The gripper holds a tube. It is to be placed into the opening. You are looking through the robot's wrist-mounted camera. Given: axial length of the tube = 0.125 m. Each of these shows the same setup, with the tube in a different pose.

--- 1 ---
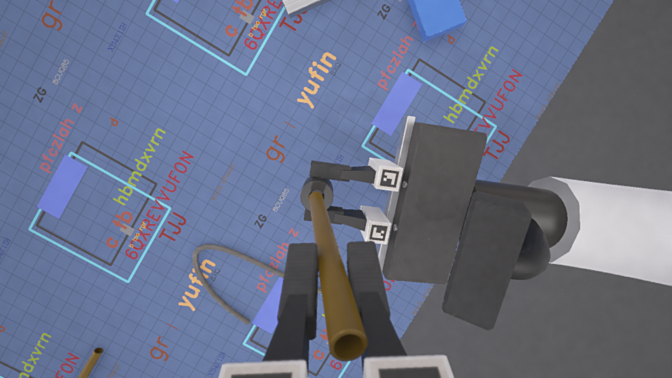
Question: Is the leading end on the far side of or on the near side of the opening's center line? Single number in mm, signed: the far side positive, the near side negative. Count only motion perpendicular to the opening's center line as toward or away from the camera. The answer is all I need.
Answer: -2
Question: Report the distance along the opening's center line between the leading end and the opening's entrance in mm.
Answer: Unclear from this far: roughly 0 to 14 mm. A closer look would settle it.

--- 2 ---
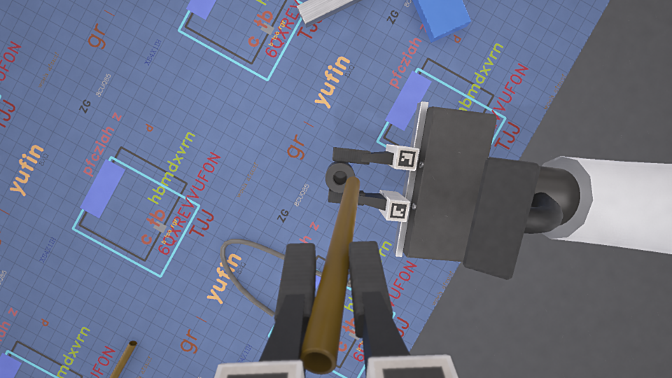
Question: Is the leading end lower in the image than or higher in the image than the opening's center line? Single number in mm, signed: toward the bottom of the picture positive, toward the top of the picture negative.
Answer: -2
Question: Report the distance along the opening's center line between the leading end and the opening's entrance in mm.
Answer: Unclear when looking along the axis: roughly 13 to 35 mm. A look from the side would settle it.

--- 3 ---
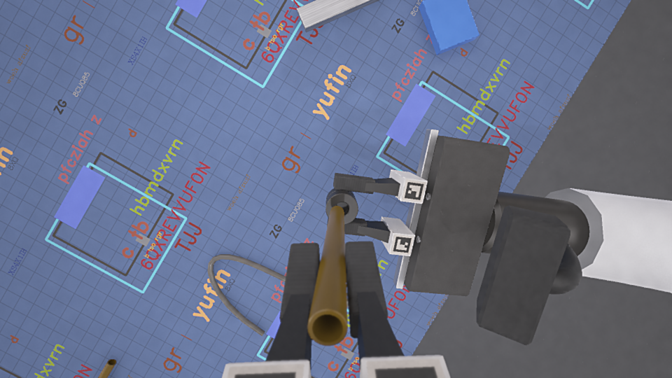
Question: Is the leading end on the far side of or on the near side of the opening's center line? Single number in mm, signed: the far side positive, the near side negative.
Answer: -1
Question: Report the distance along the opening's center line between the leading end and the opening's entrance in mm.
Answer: 9 mm

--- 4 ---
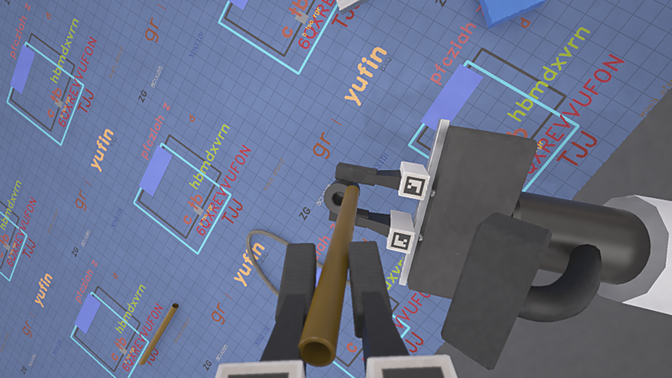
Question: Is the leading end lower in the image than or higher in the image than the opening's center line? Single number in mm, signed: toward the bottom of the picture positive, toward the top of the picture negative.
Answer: -9
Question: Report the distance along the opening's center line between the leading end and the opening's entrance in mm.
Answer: 8 mm

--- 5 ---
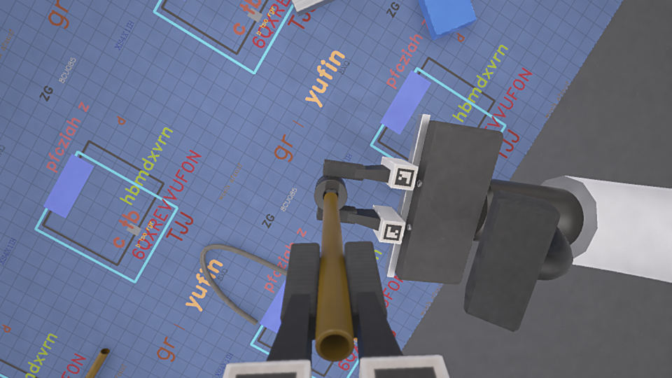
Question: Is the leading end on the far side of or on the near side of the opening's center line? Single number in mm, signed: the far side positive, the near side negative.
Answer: 0
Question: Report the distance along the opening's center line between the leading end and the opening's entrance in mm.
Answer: Unclear from this far: roughly 0 to 11 mm. A closer look would settle it.

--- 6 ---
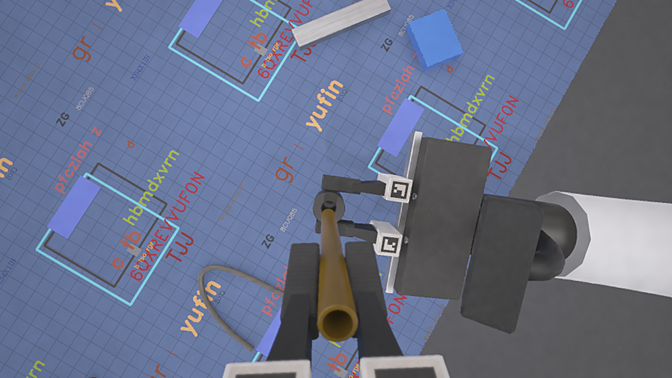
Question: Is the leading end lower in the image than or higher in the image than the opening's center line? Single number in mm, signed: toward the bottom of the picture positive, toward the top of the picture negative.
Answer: 3
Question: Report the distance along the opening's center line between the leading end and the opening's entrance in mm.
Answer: Unclear when looking along the axis: roughly 0 to 17 mm. A look from the side would settle it.

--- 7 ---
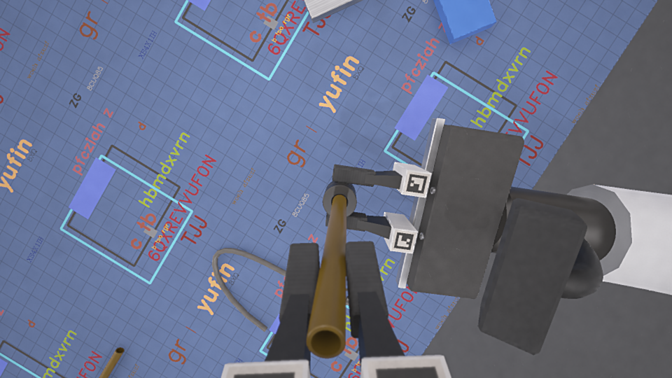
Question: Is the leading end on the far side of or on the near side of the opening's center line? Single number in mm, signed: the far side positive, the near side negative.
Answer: 0
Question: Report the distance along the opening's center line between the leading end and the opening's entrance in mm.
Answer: Unclear from this far: roughly 0 to 5 mm. A closer look would settle it.

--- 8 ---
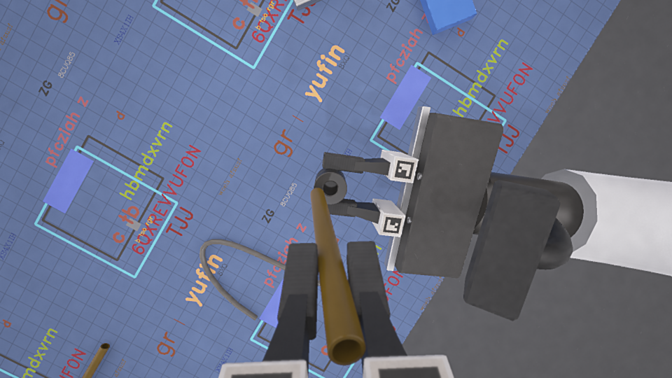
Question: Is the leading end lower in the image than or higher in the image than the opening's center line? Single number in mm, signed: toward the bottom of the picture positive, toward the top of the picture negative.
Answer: 2
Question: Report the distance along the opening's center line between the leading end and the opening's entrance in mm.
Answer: Unclear when looking along the axis: roughly 0 to 13 mm. A look from the side would settle it.
